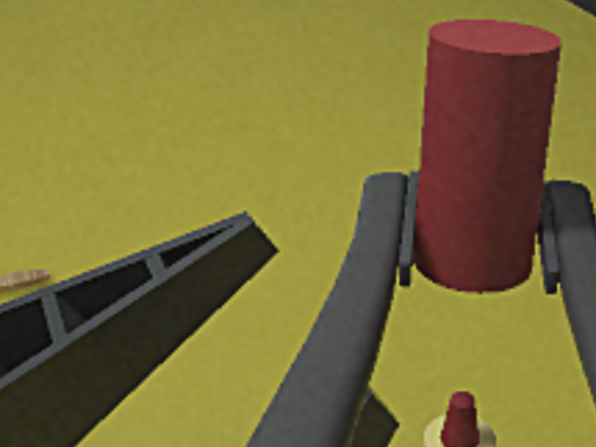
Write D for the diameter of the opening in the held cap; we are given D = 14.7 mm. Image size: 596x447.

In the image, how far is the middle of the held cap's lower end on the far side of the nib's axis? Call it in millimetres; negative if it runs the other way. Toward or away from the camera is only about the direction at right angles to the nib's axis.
-0.5
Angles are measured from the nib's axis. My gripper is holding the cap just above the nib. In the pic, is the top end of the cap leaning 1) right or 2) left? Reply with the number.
1
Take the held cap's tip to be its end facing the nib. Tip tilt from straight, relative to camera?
5° toward the camera.
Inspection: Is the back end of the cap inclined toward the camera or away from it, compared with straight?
The back end is inclined 5° away from the camera.
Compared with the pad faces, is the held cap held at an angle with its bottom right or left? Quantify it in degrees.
2° left
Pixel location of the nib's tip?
[462, 399]
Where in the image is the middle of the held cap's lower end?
[472, 264]
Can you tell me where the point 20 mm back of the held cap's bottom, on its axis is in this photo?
[485, 135]
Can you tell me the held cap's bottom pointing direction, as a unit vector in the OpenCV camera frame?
[-0.06, 0.91, 0.40]
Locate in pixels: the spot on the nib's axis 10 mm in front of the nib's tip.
[466, 350]
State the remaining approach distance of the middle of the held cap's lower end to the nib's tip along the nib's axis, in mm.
26.3 mm
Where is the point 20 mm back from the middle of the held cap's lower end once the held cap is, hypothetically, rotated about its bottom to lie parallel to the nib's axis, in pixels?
[480, 141]
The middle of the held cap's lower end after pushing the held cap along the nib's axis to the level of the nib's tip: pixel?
[463, 401]
